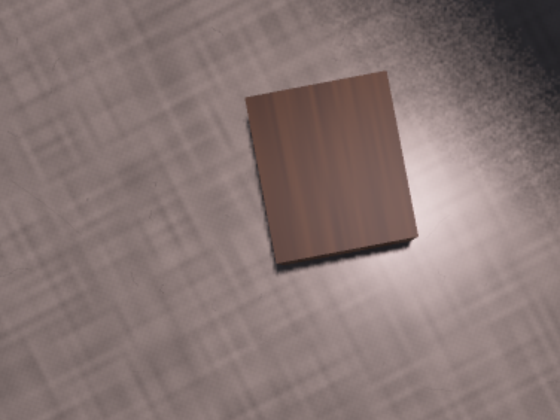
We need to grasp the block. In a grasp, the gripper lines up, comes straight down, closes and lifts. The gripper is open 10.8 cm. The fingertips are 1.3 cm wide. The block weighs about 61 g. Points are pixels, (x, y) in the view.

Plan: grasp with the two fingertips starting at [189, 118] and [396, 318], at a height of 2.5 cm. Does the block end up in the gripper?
No
